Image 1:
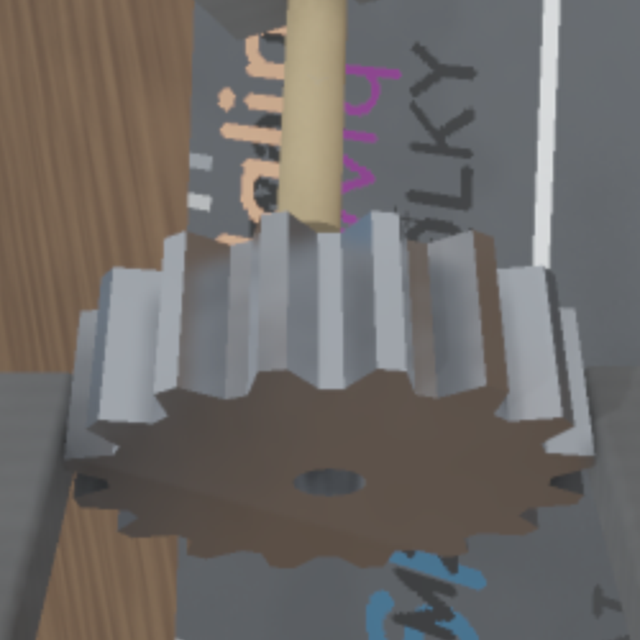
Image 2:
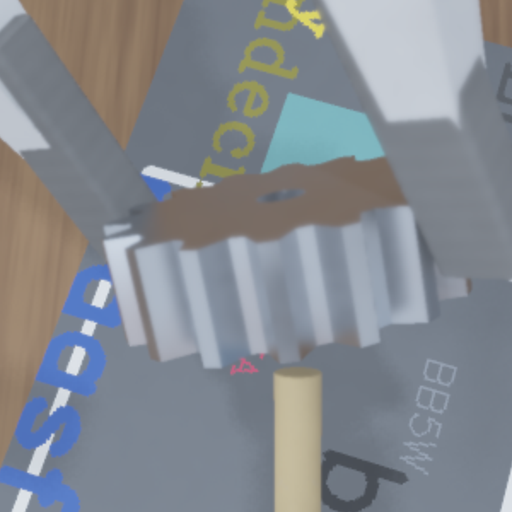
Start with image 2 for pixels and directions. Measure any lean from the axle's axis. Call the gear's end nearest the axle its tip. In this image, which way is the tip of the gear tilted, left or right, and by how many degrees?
Right, 9.8 degrees
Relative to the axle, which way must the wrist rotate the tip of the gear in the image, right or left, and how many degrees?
Left, 9.8 degrees
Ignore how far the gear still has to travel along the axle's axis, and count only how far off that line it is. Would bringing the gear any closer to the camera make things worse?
No
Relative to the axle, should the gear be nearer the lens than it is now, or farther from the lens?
Nearer
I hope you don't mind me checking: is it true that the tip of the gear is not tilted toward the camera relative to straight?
Yes
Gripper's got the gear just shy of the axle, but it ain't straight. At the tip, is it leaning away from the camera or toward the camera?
Away
